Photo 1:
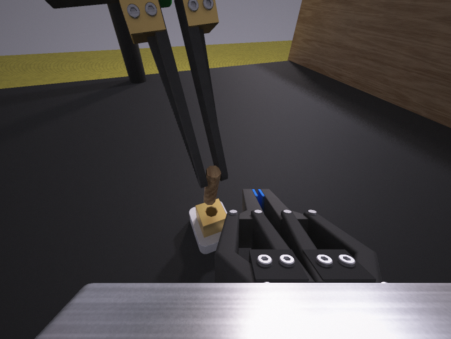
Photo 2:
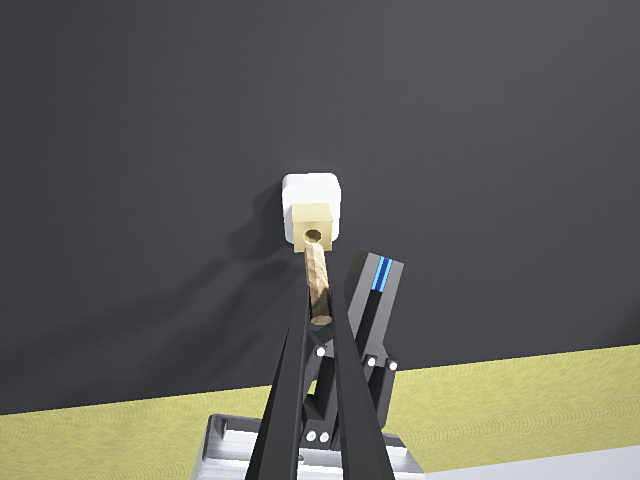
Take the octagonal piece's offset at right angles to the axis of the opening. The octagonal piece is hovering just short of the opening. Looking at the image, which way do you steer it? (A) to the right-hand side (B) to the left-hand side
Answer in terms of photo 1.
A

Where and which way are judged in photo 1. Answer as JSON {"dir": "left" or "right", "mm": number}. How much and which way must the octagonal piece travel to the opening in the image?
{"dir": "right", "mm": 1.6}

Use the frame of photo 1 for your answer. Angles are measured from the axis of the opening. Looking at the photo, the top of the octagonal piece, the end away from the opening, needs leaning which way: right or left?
left

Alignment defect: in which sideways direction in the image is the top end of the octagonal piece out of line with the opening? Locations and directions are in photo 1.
Right

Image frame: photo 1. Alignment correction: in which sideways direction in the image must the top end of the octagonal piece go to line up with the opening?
Left

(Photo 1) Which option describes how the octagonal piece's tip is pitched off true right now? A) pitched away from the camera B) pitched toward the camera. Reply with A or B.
A

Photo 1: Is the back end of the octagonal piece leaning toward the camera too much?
Yes

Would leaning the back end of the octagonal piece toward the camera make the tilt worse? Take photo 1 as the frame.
Yes

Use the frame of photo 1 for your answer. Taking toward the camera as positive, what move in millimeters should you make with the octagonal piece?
2.3 mm
